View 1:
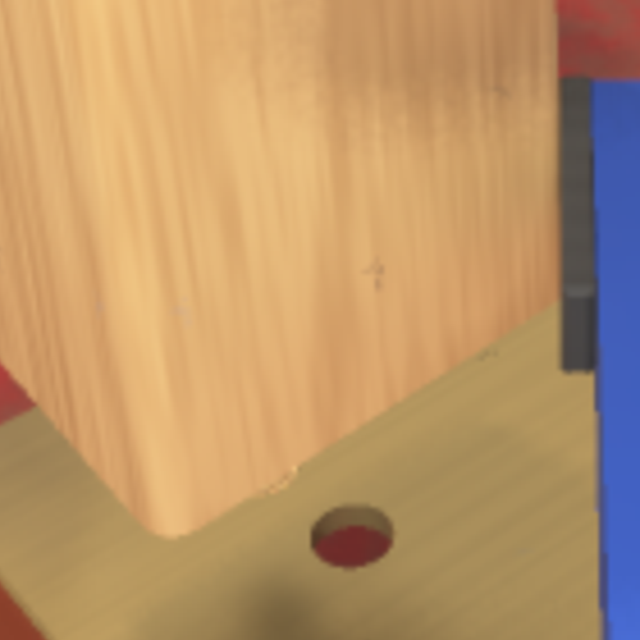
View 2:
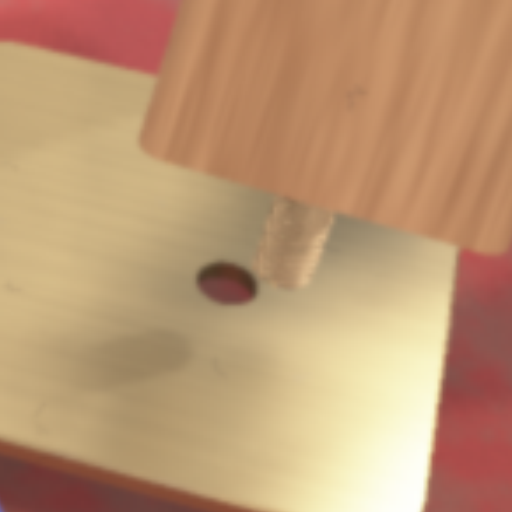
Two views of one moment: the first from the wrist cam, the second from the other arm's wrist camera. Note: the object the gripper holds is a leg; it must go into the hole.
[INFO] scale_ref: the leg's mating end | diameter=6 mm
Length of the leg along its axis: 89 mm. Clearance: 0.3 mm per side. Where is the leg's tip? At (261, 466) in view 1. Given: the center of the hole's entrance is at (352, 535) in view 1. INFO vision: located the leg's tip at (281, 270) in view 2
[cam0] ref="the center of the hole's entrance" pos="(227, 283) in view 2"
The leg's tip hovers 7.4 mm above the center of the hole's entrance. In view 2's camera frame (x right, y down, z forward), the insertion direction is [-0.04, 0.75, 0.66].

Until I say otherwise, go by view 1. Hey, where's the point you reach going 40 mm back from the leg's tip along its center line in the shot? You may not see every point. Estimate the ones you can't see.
(210, 54)
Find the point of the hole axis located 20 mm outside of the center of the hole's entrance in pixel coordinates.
(335, 338)
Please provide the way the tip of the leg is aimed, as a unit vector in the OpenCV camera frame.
[0.03, 0.81, 0.59]
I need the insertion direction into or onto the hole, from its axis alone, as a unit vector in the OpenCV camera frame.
[0.04, 0.86, 0.51]
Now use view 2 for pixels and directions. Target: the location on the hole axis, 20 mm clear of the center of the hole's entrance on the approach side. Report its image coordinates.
(264, 139)
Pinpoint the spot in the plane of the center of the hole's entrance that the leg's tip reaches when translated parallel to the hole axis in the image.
(267, 322)
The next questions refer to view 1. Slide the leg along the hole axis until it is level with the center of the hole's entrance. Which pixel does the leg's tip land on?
(269, 536)
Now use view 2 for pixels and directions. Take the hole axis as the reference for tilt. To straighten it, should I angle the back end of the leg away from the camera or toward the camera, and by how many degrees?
Toward the camera, 5 degrees
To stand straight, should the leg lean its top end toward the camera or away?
toward
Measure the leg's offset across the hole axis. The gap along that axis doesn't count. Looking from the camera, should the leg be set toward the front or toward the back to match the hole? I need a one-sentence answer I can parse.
It should be set toward the back.
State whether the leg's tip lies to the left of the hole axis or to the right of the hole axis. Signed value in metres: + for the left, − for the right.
-0.0050
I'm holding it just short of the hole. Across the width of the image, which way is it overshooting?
To the right.
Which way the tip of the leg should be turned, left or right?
It should be turned to the right.
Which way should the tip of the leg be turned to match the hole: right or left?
Right
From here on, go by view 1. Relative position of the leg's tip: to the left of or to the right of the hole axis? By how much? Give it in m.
Left, 0.0064 m
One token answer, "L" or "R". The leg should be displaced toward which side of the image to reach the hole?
R
